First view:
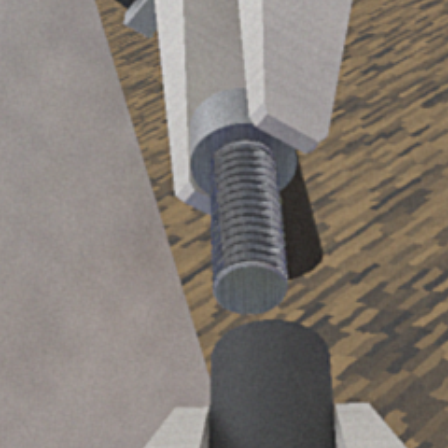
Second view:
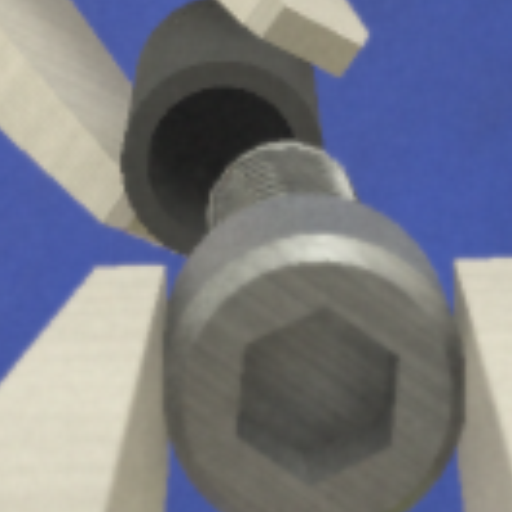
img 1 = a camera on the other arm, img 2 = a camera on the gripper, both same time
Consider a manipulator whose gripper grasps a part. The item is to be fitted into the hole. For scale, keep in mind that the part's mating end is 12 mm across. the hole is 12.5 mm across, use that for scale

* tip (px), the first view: (250, 290)
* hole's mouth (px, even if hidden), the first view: (270, 358)
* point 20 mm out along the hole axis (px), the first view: (268, 251)
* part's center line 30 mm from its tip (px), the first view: (243, 158)
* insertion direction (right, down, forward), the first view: [0.02, 0.55, -0.83]
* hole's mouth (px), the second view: (222, 162)
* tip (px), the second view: (283, 216)
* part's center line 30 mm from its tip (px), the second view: (308, 346)
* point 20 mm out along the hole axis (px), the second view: (221, 237)
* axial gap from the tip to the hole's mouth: 15.6 mm
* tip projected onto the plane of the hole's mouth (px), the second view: (280, 159)
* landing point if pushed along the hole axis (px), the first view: (251, 376)
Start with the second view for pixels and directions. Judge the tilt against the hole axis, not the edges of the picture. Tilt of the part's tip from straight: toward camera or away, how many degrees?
Away, 2°
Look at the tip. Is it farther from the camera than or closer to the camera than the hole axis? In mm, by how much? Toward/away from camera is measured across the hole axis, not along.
closer, 0.1 mm
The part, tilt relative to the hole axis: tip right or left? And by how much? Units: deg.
left, 2°
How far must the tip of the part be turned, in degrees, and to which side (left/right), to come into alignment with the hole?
2 degrees, right
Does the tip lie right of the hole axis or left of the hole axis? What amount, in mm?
right, 4.7 mm
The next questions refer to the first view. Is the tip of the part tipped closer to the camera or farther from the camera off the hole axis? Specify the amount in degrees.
closer, 1°
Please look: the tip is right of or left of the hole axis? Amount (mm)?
left, 2.8 mm
